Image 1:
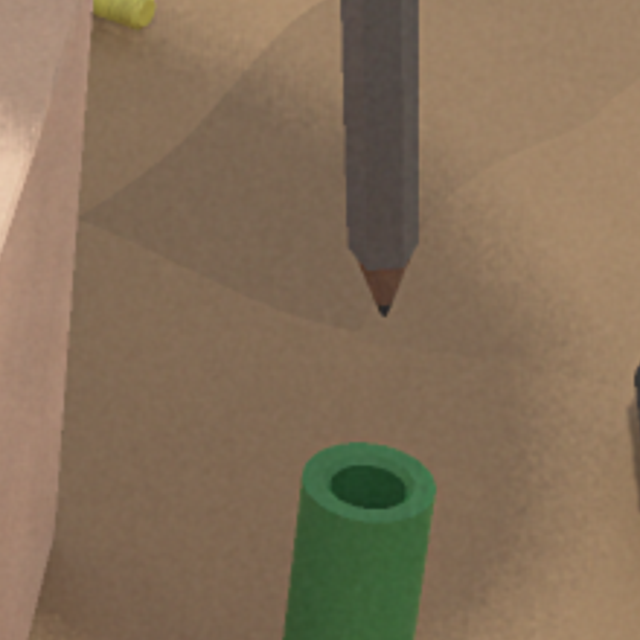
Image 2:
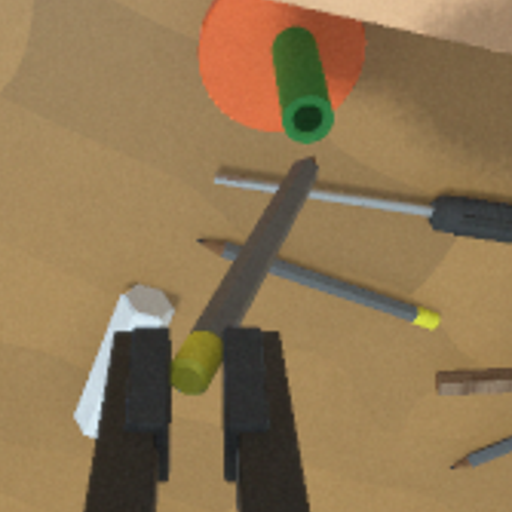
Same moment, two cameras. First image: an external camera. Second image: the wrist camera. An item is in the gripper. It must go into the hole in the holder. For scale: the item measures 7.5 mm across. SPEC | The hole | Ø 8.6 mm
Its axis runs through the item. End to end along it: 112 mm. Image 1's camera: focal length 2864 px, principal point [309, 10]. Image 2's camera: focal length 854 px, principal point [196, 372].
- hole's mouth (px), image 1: [369, 481]
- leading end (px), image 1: [384, 314]
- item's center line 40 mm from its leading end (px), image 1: [380, 52]
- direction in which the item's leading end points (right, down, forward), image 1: [0.03, 0.71, 0.70]
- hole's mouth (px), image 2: [308, 120]
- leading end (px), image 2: [313, 156]
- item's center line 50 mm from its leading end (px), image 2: [271, 230]
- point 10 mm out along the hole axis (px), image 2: [311, 137]
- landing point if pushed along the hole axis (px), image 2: [305, 117]
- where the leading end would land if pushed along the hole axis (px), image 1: [361, 485]

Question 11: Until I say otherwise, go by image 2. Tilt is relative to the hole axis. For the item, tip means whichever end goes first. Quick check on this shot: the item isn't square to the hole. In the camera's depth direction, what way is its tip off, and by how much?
Away from the camera, 14°

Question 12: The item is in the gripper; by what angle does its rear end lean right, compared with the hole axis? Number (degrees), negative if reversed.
-14

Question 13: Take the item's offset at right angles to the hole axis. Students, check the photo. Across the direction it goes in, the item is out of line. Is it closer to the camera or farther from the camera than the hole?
Closer

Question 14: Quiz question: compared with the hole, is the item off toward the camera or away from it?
Toward it

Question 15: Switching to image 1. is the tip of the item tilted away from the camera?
yes

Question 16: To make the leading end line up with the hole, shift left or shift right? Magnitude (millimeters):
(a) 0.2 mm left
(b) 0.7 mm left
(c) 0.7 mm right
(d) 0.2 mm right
c

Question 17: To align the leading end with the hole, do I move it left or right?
right
